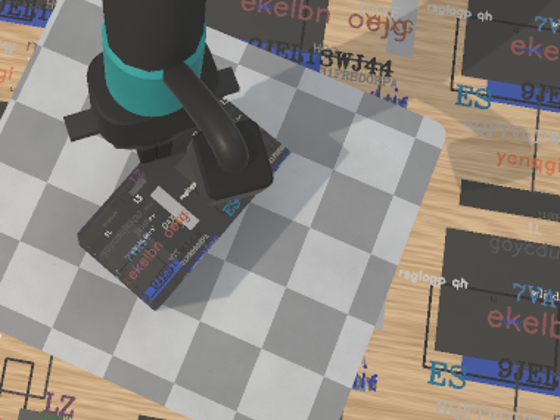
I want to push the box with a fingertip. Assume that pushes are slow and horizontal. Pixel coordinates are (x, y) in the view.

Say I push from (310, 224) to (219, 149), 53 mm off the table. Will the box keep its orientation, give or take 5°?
No

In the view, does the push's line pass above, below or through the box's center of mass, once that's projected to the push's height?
Above it

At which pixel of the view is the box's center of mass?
(181, 200)

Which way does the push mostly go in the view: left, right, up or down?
left
